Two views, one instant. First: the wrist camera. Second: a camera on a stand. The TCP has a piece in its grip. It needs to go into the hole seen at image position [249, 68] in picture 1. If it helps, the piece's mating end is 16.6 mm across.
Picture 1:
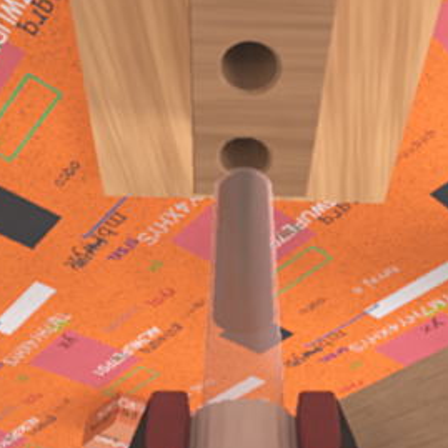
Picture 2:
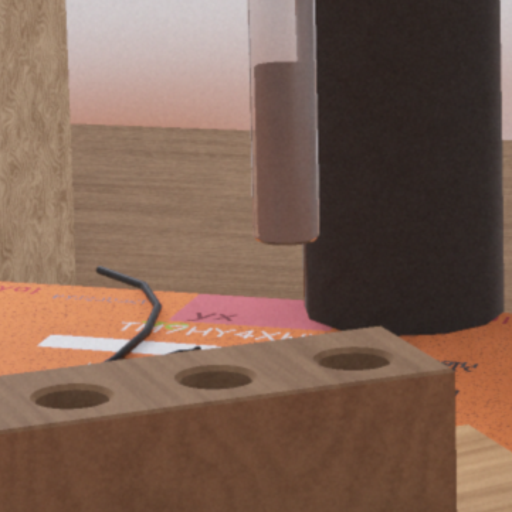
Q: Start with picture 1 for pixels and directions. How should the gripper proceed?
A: Move the piece 2.1 mm right and 19.4 mm toward the camera. Then slide it straight in.
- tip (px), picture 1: (243, 186)
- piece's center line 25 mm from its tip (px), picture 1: (243, 252)
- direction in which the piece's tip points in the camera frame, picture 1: [0.00, -0.64, 0.77]
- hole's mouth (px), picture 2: (215, 376)
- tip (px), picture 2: (286, 238)
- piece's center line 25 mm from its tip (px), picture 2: (284, 140)
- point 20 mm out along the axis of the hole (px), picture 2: (213, 299)
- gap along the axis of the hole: 33.9 mm
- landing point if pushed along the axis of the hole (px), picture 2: (289, 368)
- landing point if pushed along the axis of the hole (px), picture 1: (243, 118)
